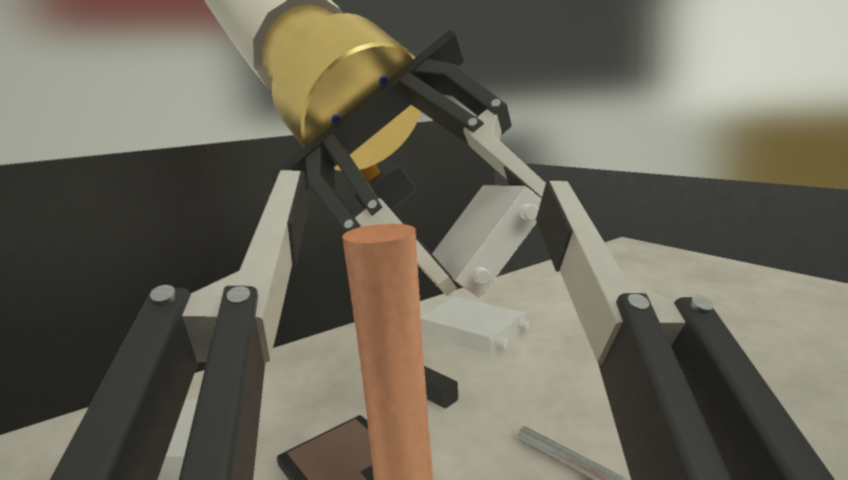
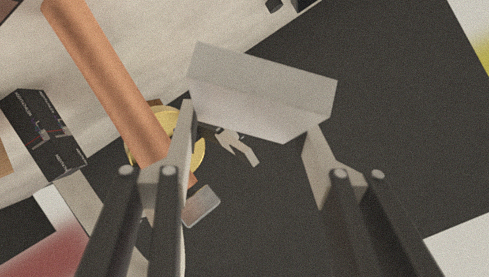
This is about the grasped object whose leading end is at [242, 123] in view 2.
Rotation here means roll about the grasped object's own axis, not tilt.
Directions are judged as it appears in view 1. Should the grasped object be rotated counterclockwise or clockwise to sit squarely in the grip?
clockwise
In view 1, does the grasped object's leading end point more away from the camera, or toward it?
toward
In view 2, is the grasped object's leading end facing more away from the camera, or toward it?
away
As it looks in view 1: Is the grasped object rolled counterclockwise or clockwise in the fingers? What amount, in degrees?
counterclockwise, 14°
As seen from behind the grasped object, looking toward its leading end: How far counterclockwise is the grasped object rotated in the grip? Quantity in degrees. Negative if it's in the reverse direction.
-14
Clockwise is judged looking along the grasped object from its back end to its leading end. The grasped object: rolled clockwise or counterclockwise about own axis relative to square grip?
clockwise
